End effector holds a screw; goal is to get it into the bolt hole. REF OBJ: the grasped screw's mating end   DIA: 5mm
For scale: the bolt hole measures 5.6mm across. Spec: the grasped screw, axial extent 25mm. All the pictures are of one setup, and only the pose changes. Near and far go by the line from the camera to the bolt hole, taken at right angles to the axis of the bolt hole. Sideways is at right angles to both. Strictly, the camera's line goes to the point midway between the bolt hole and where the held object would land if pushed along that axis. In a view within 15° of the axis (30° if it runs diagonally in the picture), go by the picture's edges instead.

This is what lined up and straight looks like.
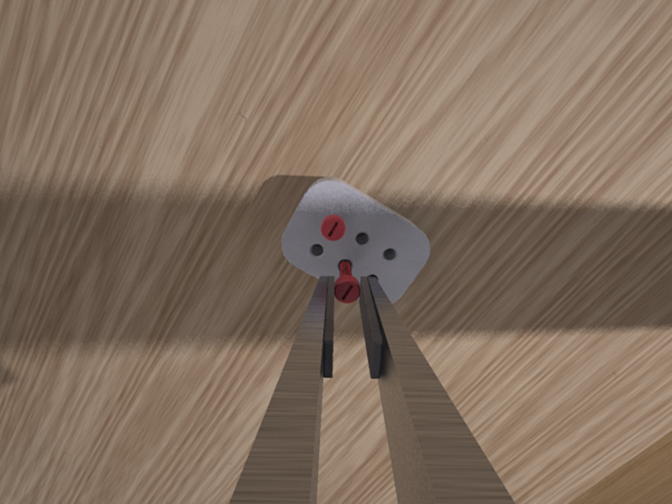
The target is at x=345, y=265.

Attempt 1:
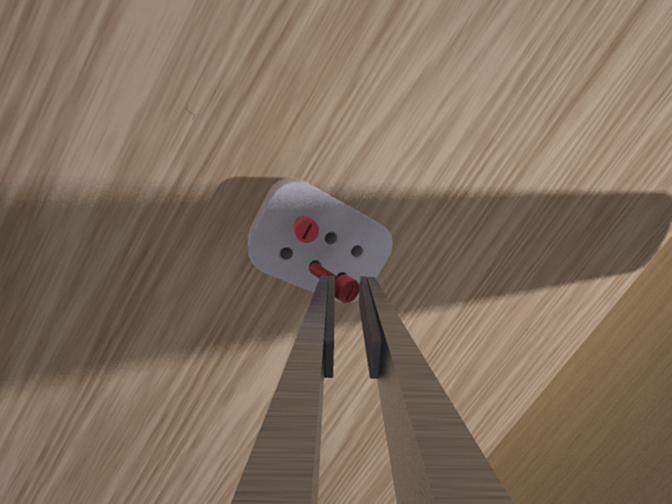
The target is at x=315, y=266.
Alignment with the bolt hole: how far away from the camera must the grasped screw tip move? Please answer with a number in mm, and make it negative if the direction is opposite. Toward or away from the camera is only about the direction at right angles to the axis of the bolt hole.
1.5
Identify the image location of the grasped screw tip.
x=313, y=268

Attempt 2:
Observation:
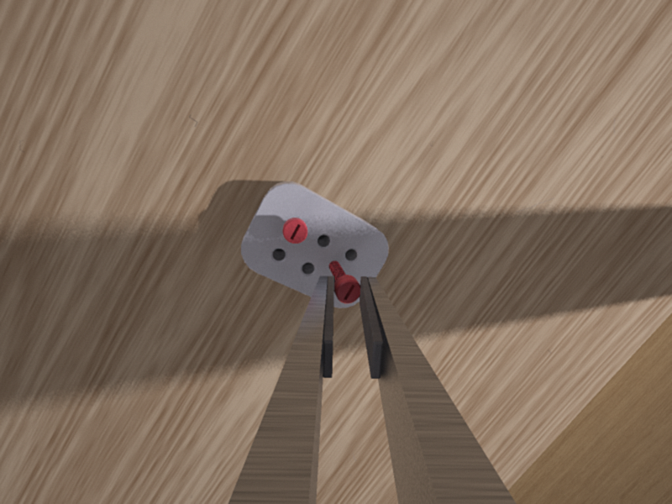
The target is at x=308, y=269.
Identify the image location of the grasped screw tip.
x=334, y=265

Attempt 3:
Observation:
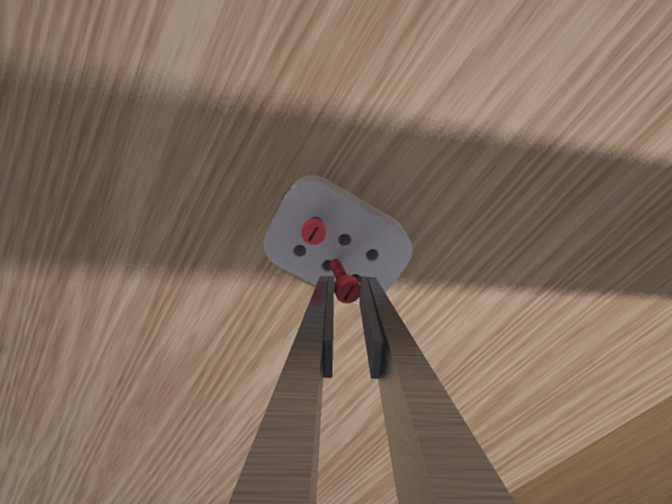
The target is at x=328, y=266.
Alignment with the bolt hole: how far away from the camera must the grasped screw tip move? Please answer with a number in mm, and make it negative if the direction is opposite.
2.1
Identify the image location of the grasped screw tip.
x=335, y=263

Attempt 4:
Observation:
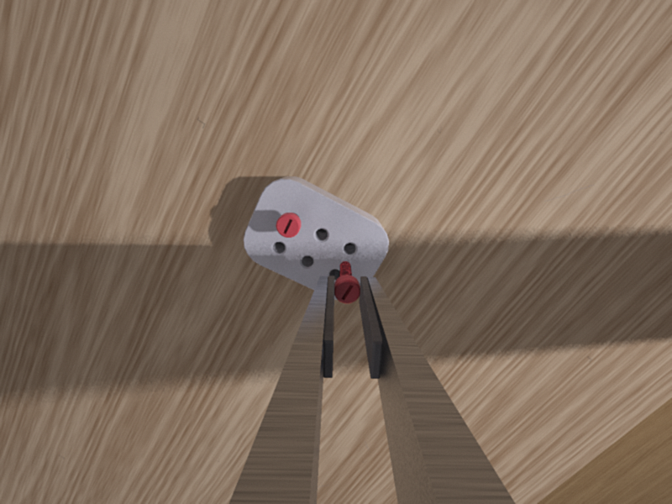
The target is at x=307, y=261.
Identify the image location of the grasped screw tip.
x=345, y=266

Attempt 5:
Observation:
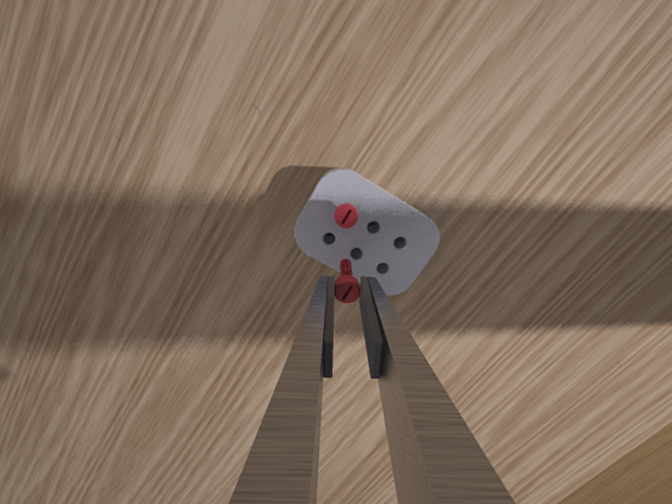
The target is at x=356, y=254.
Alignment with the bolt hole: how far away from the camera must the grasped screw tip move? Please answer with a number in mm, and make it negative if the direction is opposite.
-1.9
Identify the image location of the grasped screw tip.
x=345, y=263

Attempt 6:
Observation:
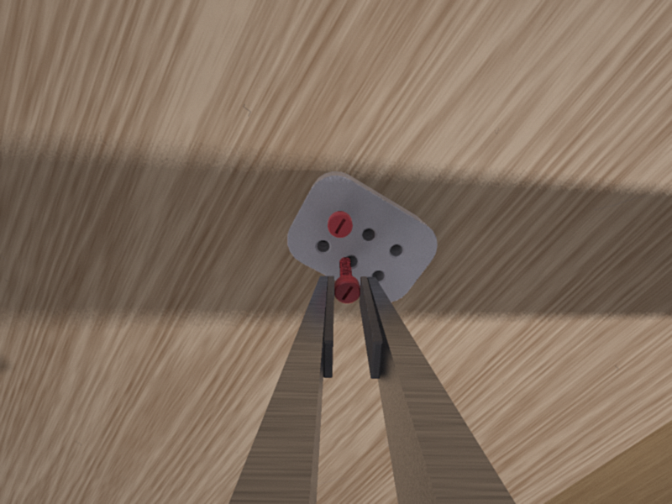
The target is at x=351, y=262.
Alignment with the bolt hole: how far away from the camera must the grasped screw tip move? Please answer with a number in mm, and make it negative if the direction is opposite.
0.5
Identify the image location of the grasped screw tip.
x=345, y=261
